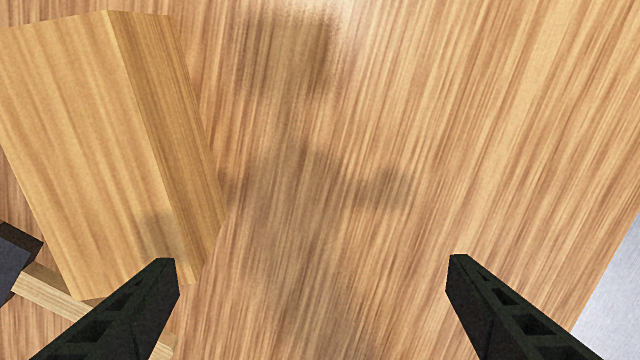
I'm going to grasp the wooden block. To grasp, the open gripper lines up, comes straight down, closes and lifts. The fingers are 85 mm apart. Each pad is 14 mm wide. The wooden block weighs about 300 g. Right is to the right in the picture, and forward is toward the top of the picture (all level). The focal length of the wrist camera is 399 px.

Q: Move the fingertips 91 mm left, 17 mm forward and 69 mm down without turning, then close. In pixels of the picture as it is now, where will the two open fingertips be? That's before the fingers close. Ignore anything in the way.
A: (17, 158) and (205, 157)

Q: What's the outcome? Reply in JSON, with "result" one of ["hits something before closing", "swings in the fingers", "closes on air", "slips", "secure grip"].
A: {"result": "secure grip"}

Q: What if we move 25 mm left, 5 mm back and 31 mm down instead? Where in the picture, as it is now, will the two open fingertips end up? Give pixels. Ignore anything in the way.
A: (138, 241) and (356, 239)

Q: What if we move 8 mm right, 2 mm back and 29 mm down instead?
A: (223, 235) and (443, 233)
